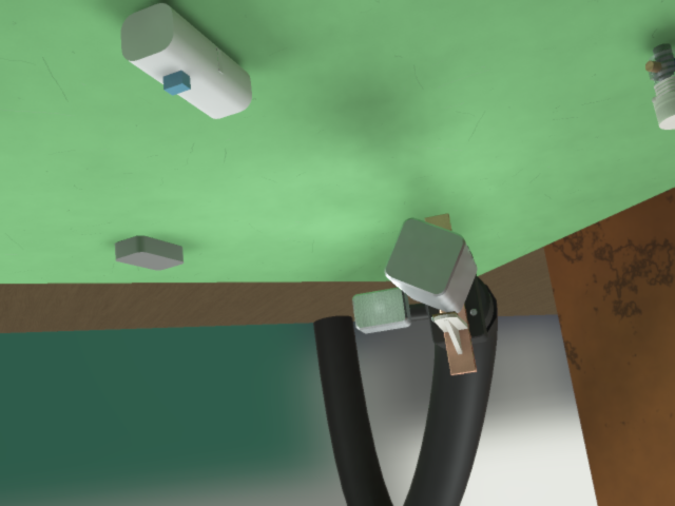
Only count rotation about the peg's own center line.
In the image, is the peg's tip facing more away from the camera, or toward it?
Toward
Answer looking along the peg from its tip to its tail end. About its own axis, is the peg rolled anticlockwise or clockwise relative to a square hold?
Clockwise
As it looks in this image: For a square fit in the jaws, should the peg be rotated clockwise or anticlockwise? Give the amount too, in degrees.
Anticlockwise, 31.5 degrees
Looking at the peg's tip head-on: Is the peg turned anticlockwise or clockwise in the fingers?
Clockwise
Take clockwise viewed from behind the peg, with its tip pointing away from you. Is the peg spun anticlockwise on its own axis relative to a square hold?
Yes
